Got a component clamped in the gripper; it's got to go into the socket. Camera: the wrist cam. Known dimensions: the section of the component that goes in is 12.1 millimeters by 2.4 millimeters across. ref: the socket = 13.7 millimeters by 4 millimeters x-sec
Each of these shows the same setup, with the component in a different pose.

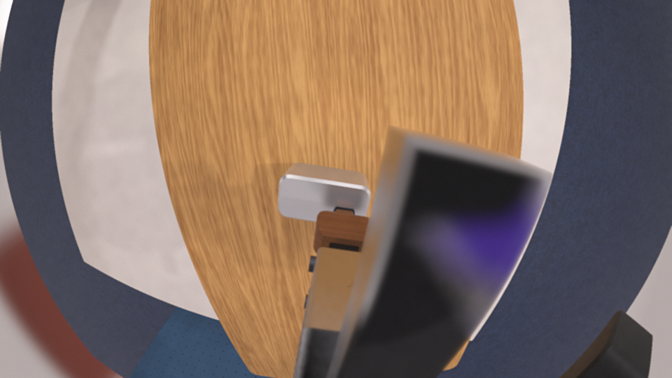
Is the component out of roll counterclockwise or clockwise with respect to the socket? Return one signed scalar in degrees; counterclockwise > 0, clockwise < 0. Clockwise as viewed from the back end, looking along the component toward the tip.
0
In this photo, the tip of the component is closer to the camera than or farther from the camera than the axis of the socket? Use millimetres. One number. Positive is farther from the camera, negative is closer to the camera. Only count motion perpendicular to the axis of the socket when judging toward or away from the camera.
0
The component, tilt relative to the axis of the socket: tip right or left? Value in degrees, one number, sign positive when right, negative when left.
0
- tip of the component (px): x=344, y=211

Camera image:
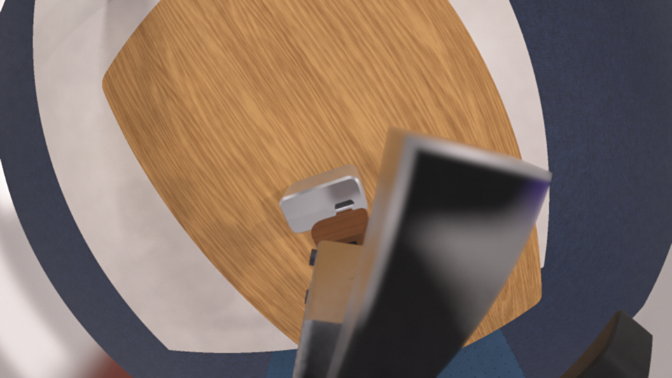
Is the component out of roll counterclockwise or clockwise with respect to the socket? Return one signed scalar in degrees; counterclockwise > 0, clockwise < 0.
0
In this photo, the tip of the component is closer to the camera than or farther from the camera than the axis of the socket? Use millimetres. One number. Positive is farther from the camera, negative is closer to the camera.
0
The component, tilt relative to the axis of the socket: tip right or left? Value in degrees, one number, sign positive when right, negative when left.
0
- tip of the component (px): x=344, y=211

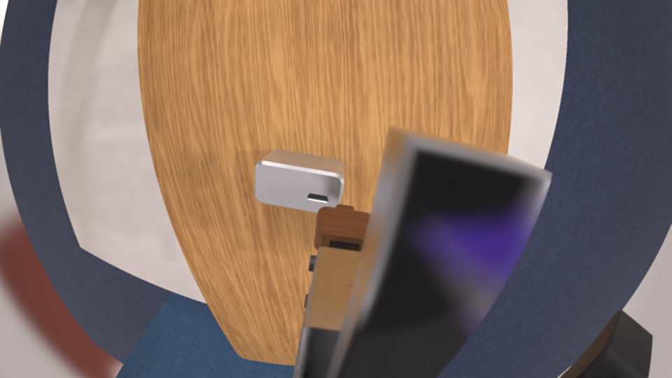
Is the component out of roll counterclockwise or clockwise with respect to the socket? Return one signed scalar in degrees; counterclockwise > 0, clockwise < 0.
1
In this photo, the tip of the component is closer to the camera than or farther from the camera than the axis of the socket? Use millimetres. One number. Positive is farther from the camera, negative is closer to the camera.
1
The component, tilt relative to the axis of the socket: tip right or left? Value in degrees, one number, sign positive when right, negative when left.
0
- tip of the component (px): x=345, y=206
